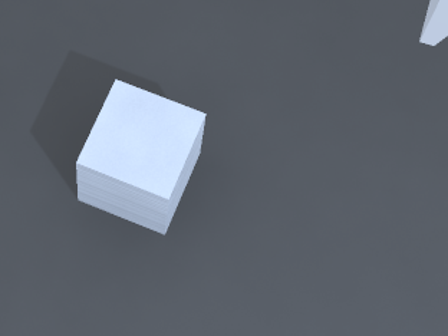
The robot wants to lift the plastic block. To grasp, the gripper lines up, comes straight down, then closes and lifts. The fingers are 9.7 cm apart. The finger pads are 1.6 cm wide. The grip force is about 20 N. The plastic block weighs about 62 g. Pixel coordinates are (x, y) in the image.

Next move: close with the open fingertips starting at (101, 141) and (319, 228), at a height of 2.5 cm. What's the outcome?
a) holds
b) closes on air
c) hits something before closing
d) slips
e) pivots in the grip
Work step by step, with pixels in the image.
Way in: a finger hits the plastic block at (88, 136).
Answer: c
